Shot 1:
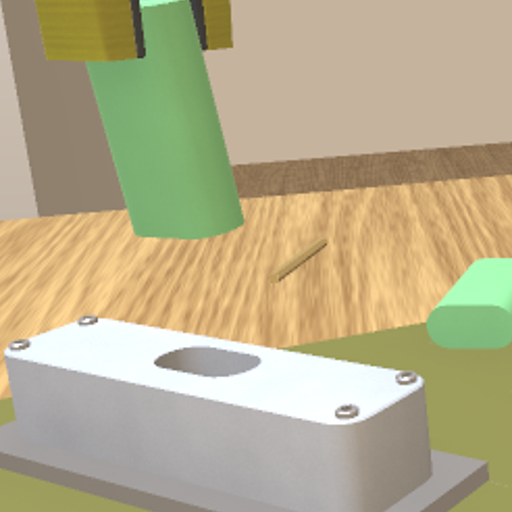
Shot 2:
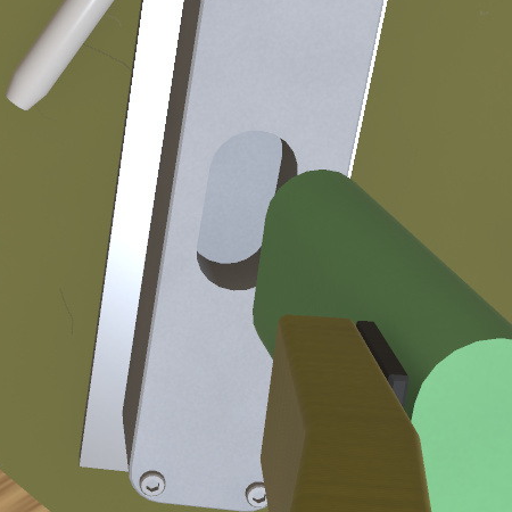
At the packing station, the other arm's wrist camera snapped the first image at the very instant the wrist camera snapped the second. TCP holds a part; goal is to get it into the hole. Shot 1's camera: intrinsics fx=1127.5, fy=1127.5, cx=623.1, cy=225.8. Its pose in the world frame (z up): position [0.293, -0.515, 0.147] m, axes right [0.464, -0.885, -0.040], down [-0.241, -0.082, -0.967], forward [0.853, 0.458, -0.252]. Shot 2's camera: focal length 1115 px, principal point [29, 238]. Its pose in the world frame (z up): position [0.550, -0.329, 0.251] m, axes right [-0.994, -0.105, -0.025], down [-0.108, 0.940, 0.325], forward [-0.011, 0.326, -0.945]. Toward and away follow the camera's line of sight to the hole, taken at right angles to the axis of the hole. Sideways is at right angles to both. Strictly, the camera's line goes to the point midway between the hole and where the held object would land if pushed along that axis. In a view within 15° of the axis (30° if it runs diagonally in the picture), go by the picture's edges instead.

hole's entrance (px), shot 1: [207, 361]
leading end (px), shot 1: [189, 227]
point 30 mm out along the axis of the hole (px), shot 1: [193, 260]
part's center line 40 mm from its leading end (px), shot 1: [151, 83]
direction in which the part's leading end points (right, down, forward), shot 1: [0.12, 0.94, 0.33]
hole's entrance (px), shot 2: [246, 212]
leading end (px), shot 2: [308, 264]
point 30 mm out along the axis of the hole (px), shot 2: [273, 263]
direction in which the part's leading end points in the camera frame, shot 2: [-0.08, -0.37, 0.93]
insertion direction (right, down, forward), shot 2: [0.02, -0.33, 0.95]
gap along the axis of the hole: 41.0 mm
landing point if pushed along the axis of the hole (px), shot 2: [265, 194]
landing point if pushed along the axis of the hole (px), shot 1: [209, 367]

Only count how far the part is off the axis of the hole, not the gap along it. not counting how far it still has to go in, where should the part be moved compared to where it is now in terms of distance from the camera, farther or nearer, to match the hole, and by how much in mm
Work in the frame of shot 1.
farther, 5.3 mm

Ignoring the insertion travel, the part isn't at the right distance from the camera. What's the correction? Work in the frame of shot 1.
Move it farther from the camera.

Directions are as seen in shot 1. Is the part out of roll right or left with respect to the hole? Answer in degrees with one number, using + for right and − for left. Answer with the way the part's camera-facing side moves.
+3

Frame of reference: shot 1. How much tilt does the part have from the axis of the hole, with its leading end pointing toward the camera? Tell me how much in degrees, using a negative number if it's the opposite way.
-3

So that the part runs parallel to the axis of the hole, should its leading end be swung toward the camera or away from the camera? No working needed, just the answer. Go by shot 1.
toward

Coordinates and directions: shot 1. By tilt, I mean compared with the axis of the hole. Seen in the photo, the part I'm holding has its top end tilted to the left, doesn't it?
Yes

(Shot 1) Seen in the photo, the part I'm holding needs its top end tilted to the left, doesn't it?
No

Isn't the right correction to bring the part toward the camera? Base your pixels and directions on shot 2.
No
